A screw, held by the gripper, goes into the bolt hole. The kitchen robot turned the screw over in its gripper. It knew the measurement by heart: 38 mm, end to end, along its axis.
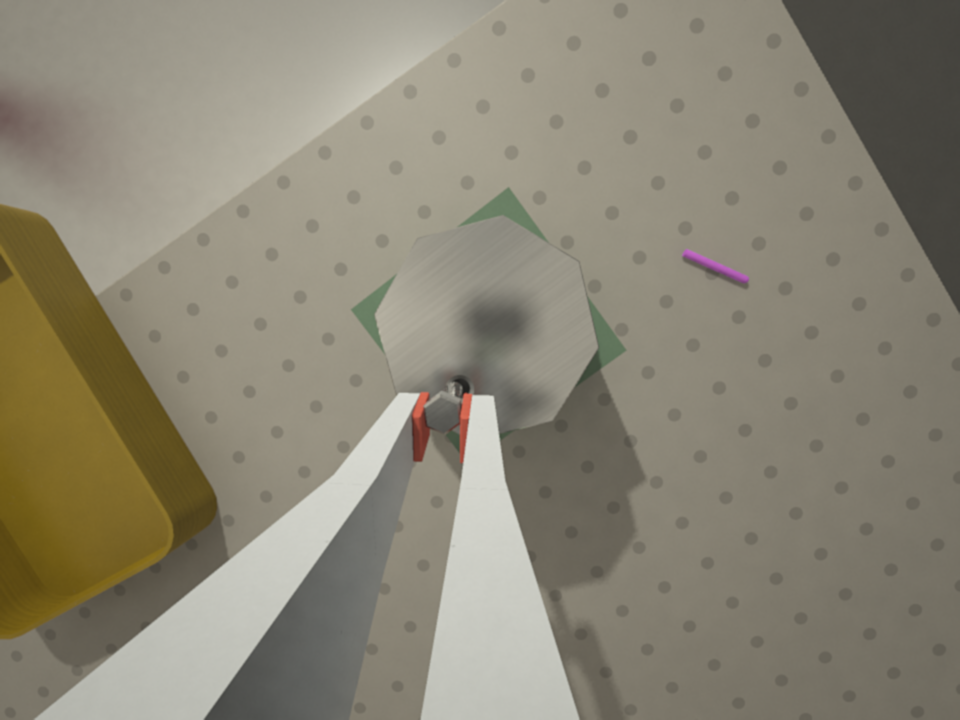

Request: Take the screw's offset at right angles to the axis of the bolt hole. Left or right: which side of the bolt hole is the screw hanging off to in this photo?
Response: left
